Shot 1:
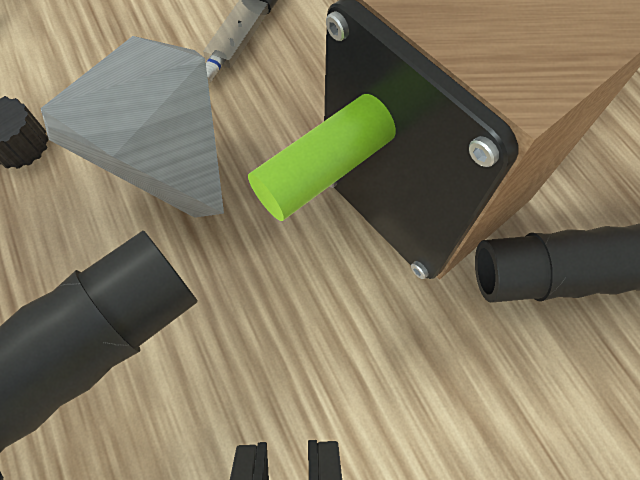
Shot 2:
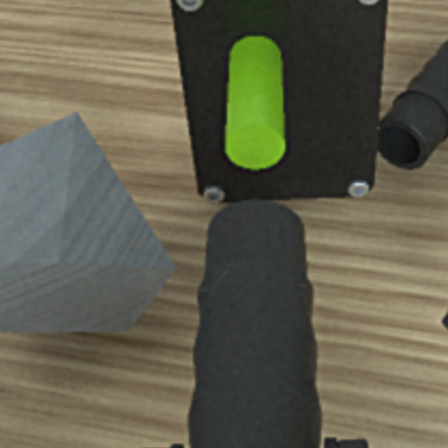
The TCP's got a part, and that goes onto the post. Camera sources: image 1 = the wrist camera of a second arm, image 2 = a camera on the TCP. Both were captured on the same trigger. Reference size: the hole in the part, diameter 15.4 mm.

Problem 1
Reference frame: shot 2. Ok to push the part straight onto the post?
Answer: Yes. It's lined up and straight, so guide it straight on.
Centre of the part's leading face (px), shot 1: (171, 266)
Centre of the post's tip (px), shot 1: (265, 197)
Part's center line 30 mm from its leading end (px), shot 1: (54, 350)
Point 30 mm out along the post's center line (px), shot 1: (163, 271)
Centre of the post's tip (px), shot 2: (255, 147)
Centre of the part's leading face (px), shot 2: (256, 233)
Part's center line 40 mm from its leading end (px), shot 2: (255, 410)
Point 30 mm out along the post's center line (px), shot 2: (254, 242)
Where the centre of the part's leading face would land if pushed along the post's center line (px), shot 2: (256, 145)
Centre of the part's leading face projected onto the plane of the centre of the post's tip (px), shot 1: (266, 197)
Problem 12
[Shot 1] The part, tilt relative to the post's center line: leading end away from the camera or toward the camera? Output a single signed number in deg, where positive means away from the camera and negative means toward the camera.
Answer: 0
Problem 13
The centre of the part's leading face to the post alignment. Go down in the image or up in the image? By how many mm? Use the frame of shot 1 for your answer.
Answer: Up, 0.1 mm
